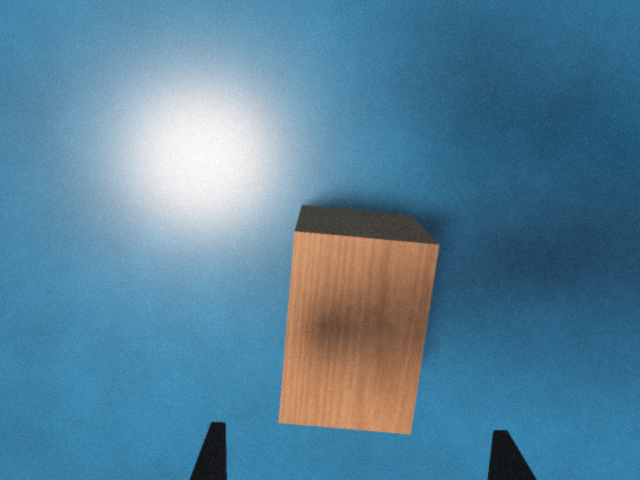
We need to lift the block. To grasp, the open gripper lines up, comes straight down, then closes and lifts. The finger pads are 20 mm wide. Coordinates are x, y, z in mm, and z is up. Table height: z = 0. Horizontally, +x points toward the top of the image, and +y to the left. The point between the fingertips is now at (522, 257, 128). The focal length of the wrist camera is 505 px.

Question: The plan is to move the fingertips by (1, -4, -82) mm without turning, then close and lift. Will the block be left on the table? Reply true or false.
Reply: false

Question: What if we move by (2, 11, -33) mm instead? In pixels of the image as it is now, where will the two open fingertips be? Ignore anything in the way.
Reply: (211, 382) and (417, 388)
